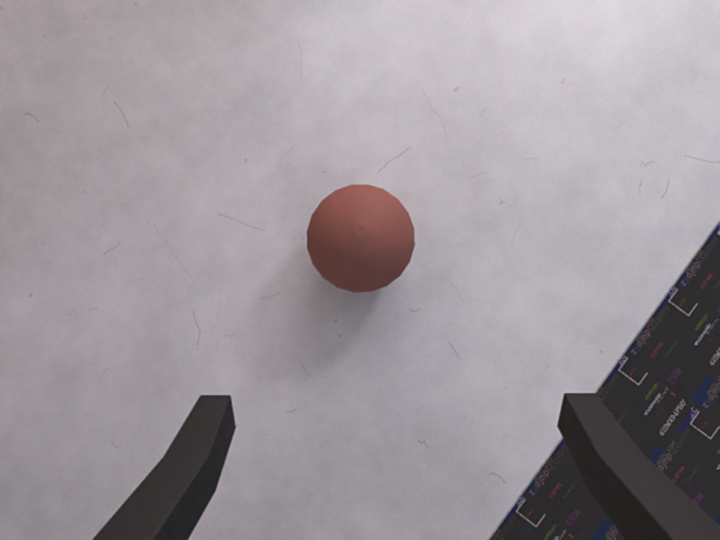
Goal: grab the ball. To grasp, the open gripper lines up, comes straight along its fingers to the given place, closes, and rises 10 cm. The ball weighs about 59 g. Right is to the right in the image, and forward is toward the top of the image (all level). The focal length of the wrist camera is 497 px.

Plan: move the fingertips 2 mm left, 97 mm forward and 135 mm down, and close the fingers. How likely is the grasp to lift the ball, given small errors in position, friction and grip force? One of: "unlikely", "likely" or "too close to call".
unlikely

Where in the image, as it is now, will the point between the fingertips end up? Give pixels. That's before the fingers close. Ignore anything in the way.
(375, 162)
